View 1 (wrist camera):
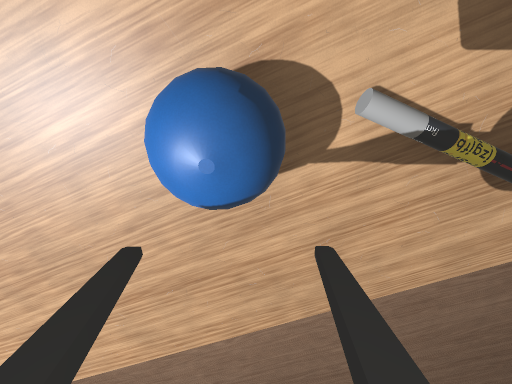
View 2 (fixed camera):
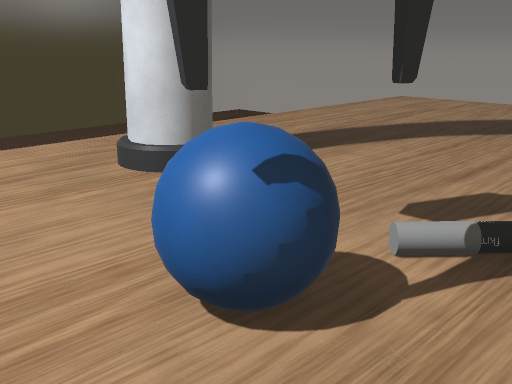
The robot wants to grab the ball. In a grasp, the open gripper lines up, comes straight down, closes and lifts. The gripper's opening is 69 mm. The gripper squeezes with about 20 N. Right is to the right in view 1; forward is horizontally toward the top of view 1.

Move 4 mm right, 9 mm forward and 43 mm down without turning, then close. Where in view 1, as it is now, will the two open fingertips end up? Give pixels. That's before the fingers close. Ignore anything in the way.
[177, 183] and [305, 184]

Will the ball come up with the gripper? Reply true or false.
false

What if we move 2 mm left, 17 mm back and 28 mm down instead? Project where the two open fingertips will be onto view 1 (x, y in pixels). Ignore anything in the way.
[166, 239] and [294, 239]

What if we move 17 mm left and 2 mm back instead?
[100, 254] and [271, 254]
